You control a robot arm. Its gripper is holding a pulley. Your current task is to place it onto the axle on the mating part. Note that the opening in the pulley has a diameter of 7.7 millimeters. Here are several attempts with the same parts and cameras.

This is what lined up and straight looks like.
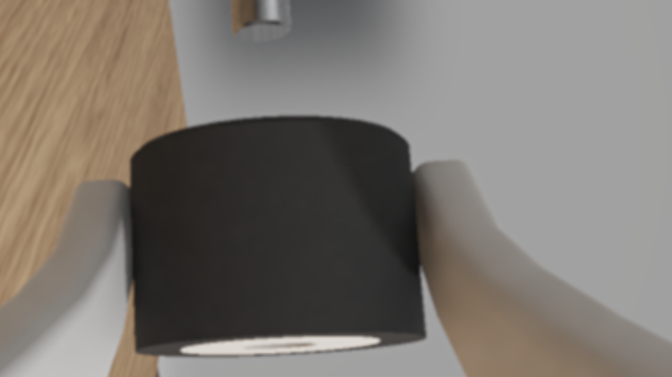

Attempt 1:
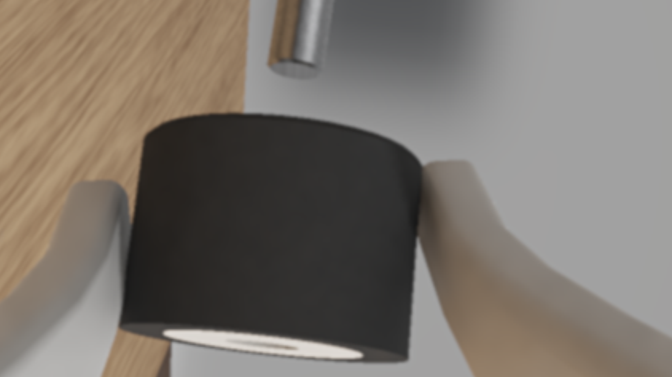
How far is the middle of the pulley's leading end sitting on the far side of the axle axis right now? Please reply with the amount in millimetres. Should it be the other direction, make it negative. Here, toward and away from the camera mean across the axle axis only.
-6.2
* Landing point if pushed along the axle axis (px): (297, 54)
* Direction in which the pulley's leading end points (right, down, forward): [0.11, -0.96, 0.24]

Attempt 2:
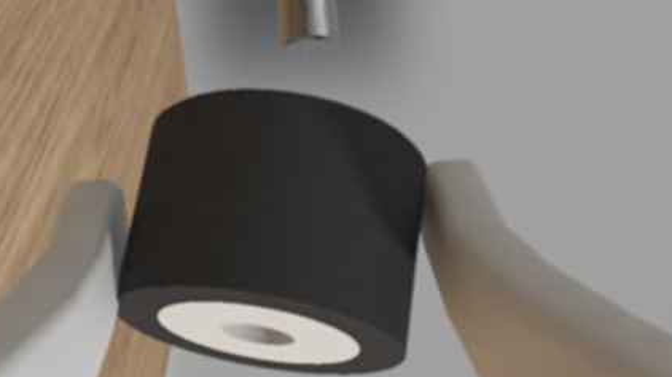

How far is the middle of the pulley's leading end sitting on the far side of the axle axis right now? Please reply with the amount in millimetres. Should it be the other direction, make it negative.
0.1
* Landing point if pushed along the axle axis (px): (282, 50)
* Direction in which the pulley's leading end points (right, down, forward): [0.18, -0.90, 0.39]

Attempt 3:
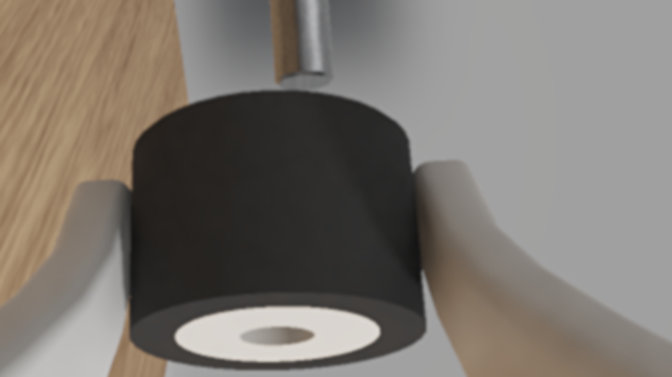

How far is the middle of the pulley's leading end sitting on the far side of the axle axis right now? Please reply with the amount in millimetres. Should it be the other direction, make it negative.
-0.4
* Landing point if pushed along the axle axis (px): (266, 84)
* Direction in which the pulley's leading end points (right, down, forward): [-0.01, -0.91, 0.42]

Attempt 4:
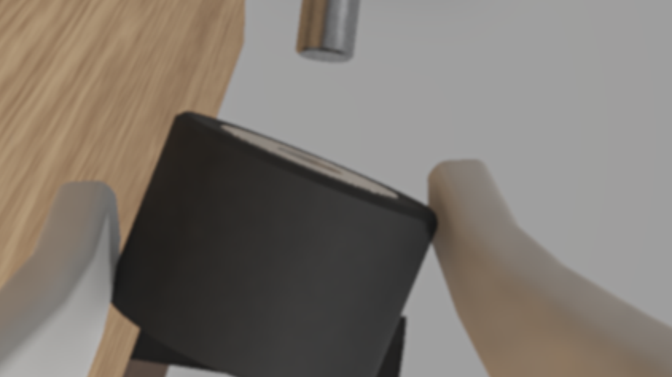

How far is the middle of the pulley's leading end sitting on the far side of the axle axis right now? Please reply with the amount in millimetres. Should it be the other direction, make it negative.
-4.0
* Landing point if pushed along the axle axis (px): (323, 49)
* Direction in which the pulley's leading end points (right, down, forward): [0.37, -0.93, -0.08]

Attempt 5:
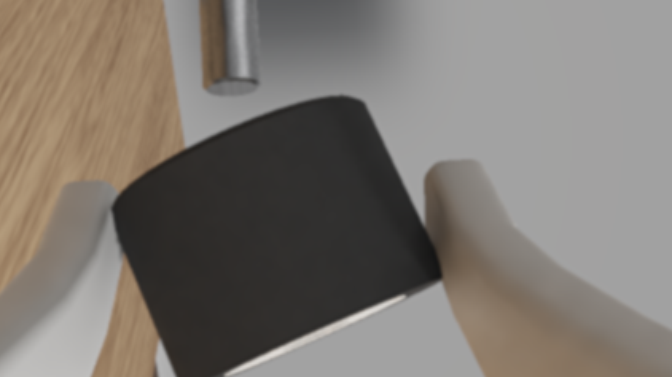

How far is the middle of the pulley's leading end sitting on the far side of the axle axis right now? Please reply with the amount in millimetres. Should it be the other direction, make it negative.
-1.9
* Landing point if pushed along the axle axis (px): (231, 84)
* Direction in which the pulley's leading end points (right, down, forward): [-0.39, -0.89, 0.22]

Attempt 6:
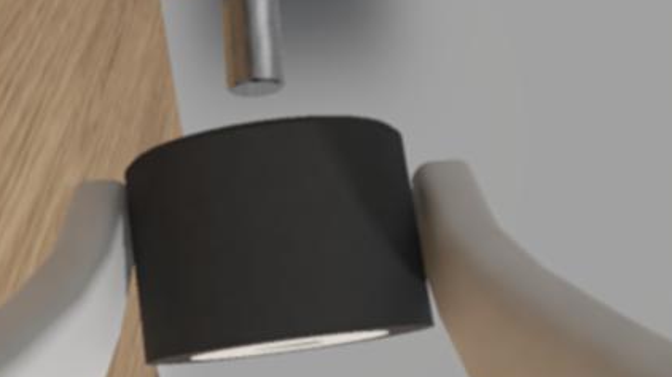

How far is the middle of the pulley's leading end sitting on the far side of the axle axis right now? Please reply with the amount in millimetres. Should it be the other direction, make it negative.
-2.9
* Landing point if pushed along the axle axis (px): (256, 82)
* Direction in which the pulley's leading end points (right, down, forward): [-0.13, -0.97, 0.23]

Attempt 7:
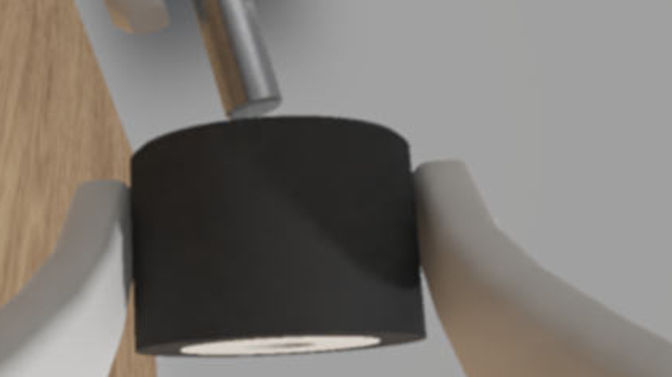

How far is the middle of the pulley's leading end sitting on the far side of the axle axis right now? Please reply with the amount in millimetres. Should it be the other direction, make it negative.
0.6
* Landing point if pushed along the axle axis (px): (256, 112)
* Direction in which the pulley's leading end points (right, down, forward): [-0.04, -0.97, 0.25]
